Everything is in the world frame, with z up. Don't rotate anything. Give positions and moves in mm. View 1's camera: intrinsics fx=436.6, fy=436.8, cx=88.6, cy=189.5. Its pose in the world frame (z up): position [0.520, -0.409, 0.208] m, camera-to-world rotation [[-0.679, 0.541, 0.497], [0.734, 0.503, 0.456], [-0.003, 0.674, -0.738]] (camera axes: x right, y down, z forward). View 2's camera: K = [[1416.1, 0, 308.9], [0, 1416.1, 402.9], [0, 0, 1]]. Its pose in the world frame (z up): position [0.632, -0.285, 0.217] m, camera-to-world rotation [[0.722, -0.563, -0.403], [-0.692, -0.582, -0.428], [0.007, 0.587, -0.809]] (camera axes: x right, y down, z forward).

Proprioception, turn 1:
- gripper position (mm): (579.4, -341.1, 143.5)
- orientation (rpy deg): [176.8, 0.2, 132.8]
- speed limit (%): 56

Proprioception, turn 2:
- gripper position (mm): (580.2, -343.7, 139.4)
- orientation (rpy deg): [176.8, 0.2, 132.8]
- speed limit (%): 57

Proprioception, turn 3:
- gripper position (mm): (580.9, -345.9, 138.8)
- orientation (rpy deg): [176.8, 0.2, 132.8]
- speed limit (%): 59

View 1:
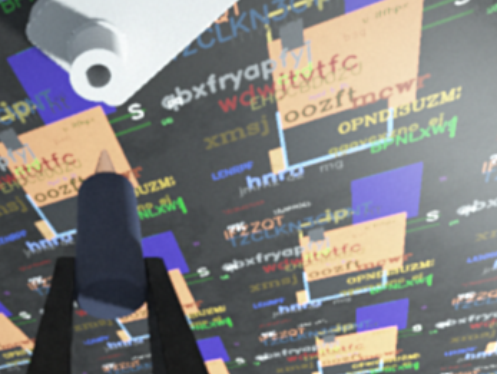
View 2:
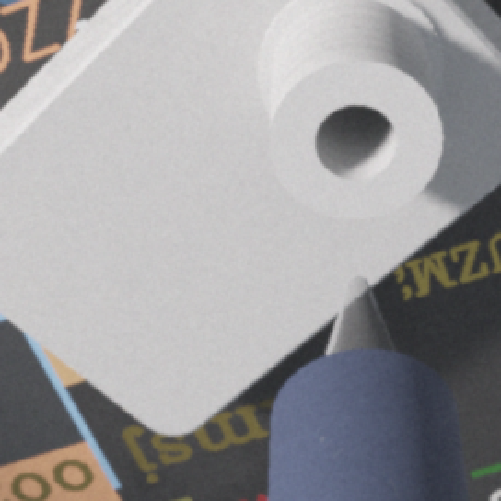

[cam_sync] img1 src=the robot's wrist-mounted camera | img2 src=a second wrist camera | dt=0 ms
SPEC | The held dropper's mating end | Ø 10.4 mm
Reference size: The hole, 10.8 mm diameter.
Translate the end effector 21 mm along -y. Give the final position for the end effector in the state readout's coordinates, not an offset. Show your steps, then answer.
Now at (580.9, -345.9, 138.8)
Move by (0.0, -21.0, 0.0)
x: 580.9 + 0.0 = 580.9
y: -345.9 - 21.0 = -366.9
z: 138.8 + 0.0 = 138.8
=> (580.9, -366.9, 138.8)
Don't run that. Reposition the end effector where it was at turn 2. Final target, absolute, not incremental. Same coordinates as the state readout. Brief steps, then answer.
Now at (580.9, -345.9, 138.8)
Move by (-0.7, 2.2, 0.6)
x: 580.9 - 0.7 = 580.2
y: -345.9 + 2.2 = -343.7
z: 138.8 + 0.6 = 139.4
=> (580.2, -343.7, 139.4)
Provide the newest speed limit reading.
59%
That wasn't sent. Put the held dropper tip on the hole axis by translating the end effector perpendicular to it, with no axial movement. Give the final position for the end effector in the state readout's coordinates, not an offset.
(578.5, -350.3, 138.8)
